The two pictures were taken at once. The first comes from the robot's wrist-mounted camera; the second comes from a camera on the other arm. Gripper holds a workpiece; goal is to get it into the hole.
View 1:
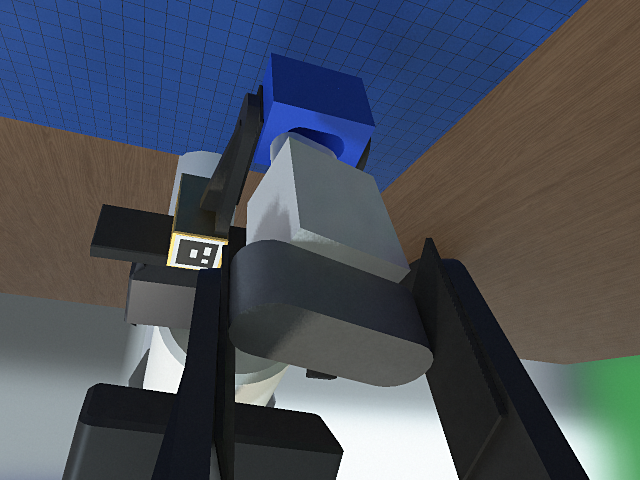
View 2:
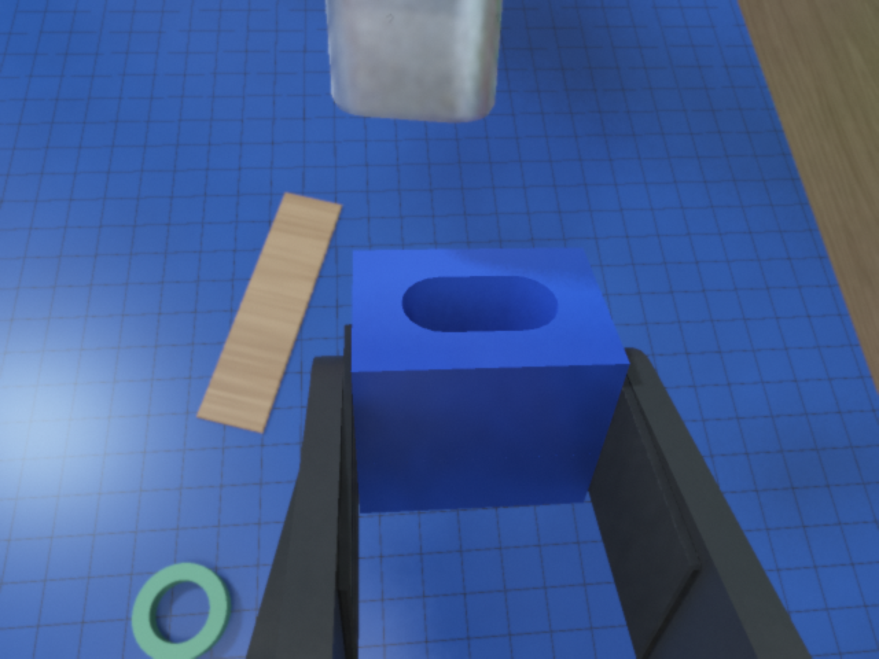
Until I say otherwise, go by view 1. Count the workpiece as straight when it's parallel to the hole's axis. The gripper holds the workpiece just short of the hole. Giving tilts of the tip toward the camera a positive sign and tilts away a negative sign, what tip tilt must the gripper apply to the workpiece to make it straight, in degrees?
+6°

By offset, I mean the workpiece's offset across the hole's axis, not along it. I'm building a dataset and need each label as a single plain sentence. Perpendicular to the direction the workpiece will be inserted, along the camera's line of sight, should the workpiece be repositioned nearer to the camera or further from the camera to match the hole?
It should be repositioned further from the camera.

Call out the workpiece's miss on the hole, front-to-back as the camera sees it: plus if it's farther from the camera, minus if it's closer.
-11.5 mm

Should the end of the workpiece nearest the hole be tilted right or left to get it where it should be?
right

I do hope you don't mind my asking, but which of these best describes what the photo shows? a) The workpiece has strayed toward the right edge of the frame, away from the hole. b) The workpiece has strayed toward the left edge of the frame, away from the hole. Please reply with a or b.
b

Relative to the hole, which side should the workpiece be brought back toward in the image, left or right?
Right

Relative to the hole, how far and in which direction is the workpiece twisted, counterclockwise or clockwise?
It's twisted 13° clockwise.

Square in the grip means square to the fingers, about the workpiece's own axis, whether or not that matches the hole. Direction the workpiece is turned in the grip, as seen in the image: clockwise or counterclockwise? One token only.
clockwise

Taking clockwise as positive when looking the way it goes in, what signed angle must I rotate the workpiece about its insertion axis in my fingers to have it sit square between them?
-28°
